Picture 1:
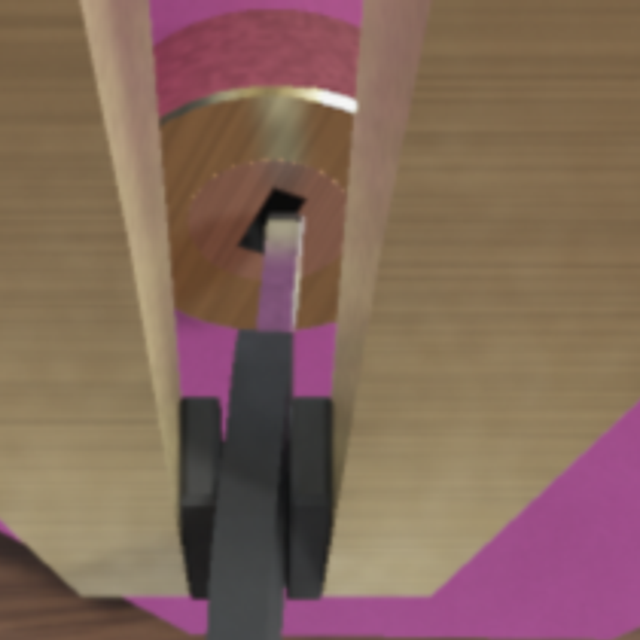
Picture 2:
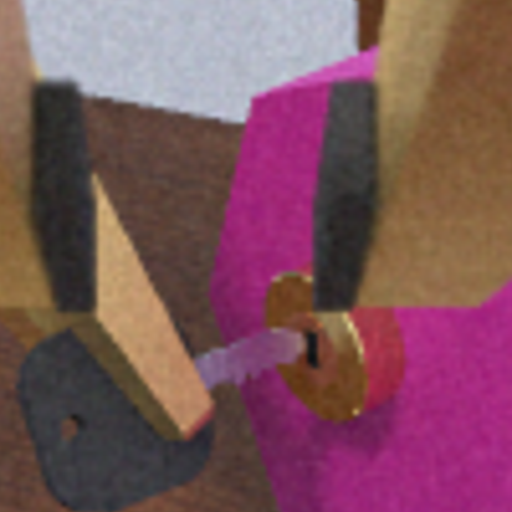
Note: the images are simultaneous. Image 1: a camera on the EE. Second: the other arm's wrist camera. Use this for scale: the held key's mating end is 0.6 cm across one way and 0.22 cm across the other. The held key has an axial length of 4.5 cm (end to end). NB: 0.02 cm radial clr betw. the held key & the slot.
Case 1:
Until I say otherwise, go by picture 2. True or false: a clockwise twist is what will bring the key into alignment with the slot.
True
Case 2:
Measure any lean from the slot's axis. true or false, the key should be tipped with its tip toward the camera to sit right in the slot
false
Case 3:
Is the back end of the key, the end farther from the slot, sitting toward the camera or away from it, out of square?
Away from it
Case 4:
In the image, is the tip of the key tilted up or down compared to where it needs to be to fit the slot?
down
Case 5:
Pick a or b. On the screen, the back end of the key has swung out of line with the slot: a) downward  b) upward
b
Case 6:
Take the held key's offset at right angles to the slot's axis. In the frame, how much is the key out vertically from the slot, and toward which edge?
2 mm, toward the top edge
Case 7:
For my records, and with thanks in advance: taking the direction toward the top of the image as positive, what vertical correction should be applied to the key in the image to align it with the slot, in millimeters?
-2 mm
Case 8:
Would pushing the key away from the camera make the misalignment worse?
No
